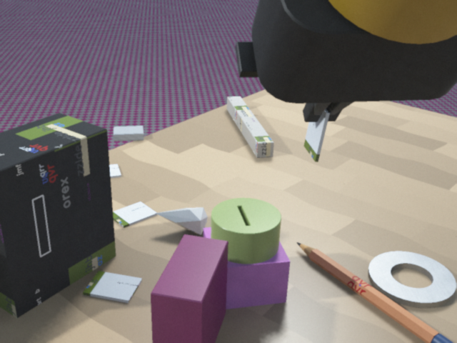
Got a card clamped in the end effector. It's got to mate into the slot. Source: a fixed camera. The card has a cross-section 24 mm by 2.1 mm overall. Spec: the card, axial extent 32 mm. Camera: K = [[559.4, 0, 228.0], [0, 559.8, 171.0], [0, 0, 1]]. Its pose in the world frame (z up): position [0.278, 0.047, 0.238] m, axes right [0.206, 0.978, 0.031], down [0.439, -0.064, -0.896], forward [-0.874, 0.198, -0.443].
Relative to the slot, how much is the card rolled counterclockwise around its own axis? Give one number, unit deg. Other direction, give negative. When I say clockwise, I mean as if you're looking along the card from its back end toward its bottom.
-2
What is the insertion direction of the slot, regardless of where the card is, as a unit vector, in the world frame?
[0.00, 0.00, -1.00]
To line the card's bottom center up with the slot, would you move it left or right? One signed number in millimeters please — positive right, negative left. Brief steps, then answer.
Bottom at (310, 154), slot at (243, 215)
Gap along the axis ≈ 38.2 mm
Pushed straight in, it lands at (305, 206)
Its miss has a component of 60.5 px right
Scale that way ≈ 1.55 px/mm
Offset = 60.5 / 1.55 = 39.0 mm
Answer: -39.0
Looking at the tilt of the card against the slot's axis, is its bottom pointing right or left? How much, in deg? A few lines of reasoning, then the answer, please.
Bottom at (310, 154)
20 mm back along its center line: (317, 124)
If it were straight, that would be at (313, 124)
The difference has a component of 3.7 px right
At about 1.64 px/mm, that's 3.7 / 1.64 = 2.3 mm
Its back end leans asin(2.3 / 20) = 7° that way, so its bottom points left
Answer: 7° left
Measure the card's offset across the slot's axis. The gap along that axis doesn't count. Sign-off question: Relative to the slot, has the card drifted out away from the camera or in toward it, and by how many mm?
Out away from the camera, 17.6 mm
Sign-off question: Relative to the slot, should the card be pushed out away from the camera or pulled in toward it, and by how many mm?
In toward the camera, 17.6 mm
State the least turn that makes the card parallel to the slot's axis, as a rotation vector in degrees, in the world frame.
[7, 0, 0]
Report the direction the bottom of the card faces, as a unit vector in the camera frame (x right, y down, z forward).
[-0.15, 0.90, 0.42]
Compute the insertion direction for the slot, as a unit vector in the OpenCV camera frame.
[-0.03, 0.90, 0.44]
